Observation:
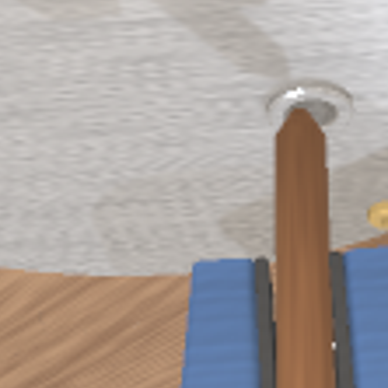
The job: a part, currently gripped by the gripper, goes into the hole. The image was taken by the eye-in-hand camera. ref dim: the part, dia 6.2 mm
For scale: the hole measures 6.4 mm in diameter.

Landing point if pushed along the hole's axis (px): [298, 99]
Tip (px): [299, 112]
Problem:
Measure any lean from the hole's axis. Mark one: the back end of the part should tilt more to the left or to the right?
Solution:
right
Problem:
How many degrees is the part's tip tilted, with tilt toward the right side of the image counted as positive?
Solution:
2.5°
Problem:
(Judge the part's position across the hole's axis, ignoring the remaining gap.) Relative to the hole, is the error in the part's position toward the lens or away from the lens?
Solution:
Toward the lens
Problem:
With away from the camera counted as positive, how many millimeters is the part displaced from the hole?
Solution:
-3.7 mm
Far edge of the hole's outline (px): [311, 129]
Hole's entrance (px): [310, 115]
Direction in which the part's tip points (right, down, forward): [-0.03, -0.90, 0.43]
